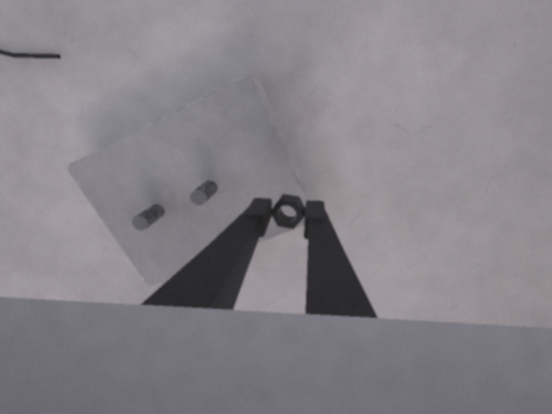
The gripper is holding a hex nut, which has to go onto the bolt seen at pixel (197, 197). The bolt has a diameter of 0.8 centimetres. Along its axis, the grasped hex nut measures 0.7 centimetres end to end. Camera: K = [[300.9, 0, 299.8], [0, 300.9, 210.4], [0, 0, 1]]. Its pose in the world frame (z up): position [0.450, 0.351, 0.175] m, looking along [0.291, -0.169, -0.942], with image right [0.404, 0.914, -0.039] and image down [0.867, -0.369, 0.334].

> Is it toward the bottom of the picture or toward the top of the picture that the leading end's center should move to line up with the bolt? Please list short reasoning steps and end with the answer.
Leading end at (290, 207), bolt at (197, 197)
Gap along the axis ≈ 8.0 mm
Pushed straight on, it lands at (291, 202)
Its miss has a component of 3.4 px toward the bottom of the picture
Scale that way ≈ 2.04 px/mm
Offset = 3.4 / 2.04 = 1.7 mm
Answer: up

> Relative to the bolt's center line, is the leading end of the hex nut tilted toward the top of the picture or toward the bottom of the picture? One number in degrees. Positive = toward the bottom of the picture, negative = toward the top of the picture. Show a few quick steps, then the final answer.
Leading end at (290, 207)
10 mm back along its center line: (284, 218)
If it were straight, that would be at (288, 215)
The difference has a component of 2.4 px toward the bottom of the picture
At about 2.28 px/mm, that's 2.4 / 2.28 = 1.1 mm
Its rear end leans asin(1.1 / 10) = 6° that way, so its leading end points toward the top of the picture
Answer: -6

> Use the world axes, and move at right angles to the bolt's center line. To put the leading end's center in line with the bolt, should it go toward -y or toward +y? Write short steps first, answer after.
Move to the right ≈ -44.1 mm, along [0.40, 0.91, 0.00]
Move toward the bottom of the picture ≈ -1.7 mm, along [0.91, -0.40, 0.00]
y: -44.1 × 0.91 + -1.7 × -0.4 = -39.5 mm
Answer: -y

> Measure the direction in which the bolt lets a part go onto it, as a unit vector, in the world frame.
[0.00, 0.00, -1.00]

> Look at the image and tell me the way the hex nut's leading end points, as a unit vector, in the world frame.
[-0.03, 0.18, -0.98]

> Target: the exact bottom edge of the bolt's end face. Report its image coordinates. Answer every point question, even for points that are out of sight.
(198, 205)

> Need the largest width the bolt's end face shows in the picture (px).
17 px

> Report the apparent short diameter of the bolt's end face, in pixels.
15 px

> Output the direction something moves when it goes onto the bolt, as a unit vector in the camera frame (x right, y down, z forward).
[0.04, -0.33, 0.94]

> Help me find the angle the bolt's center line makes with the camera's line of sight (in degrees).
27°

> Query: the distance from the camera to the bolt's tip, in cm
14.9 cm

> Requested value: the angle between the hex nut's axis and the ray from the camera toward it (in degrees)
28°

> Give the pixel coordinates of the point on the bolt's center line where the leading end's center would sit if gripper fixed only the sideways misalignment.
(191, 203)
